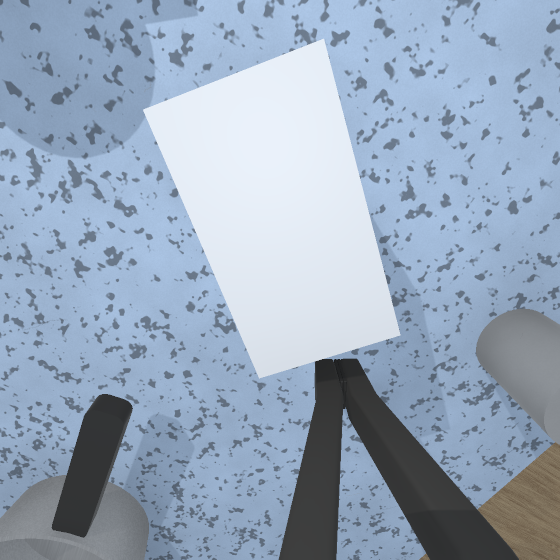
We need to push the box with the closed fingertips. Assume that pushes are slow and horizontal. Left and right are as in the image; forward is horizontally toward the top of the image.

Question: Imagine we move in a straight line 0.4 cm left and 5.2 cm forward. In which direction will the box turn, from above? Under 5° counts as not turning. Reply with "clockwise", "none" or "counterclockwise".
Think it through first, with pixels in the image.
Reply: The push goes from [336, 372] to [332, 260].
In the image, it goes mostly up.
The center of mass is at [282, 209]. Projected to the push's height, it's at [283, 219].
The push's line passes right of the center of mass.
Pushing up, right of the center of mass, turns it counterclockwise.
Answer: counterclockwise
